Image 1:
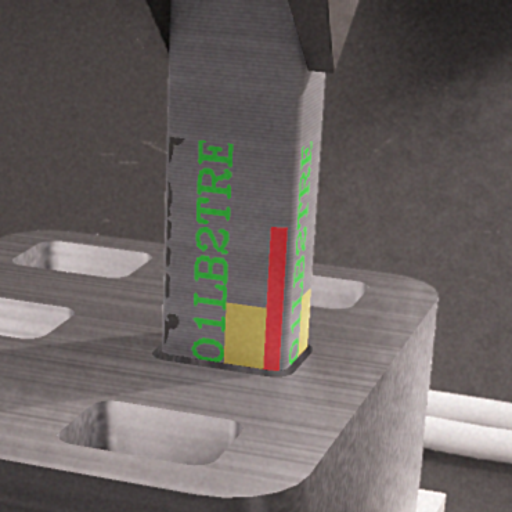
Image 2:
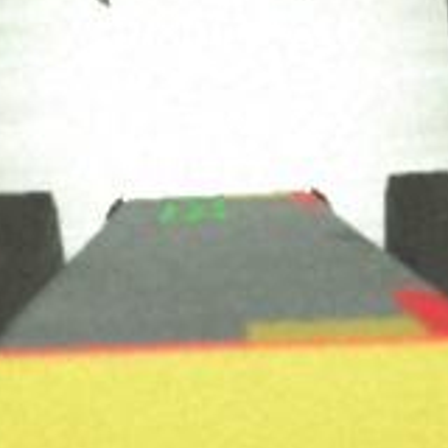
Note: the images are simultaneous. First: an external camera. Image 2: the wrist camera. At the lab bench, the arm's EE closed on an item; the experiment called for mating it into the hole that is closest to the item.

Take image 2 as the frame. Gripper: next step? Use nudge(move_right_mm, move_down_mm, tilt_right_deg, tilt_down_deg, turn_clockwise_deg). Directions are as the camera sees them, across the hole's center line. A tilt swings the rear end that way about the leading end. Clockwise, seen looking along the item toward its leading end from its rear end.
nudge(0.0, 0.6, 0, 0, 0)
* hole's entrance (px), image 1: (233, 351)
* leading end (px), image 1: (234, 348)
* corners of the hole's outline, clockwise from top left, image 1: (145, 357), (183, 324), (318, 344), (287, 379)
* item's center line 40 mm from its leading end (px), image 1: (248, 50)
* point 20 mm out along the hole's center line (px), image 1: (239, 208)
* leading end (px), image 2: (221, 266)
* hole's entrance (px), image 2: (221, 272)
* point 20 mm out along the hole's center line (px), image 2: (224, 304)
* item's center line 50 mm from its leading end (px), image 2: (230, 368)
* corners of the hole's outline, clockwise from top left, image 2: (102, 193), (331, 181), (345, 354), (112, 362)
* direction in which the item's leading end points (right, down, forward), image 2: [0.13, 0.10, 0.99]
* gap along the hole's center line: 0.2 mm
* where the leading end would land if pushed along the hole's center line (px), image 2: (221, 265)
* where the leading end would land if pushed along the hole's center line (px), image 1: (234, 349)
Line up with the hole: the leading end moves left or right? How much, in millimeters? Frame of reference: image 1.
left, 0.2 mm
